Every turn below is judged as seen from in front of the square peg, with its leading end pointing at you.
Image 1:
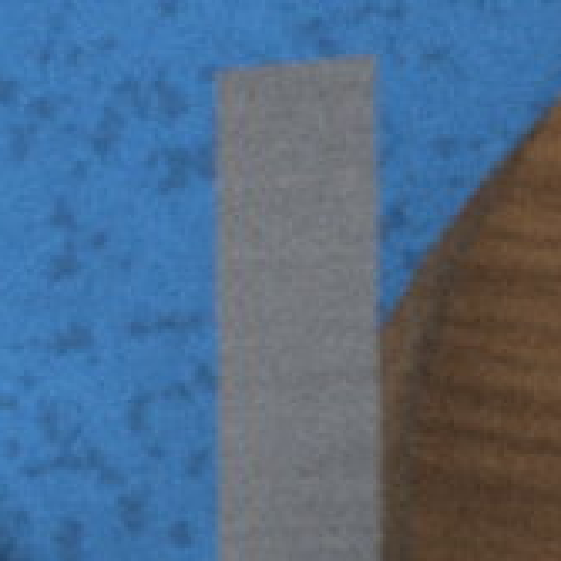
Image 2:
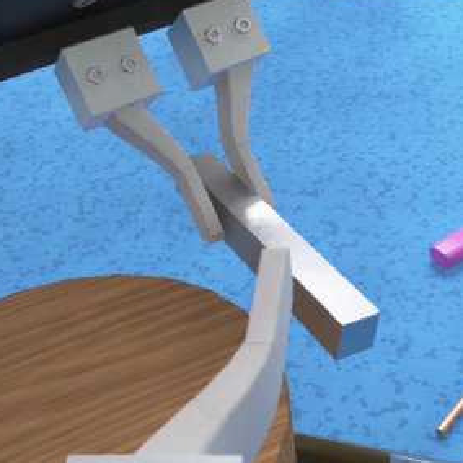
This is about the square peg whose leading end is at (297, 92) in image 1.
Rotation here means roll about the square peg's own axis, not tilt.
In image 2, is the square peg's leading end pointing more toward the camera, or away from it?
toward
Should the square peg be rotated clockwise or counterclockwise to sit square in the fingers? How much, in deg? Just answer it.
14° counterclockwise
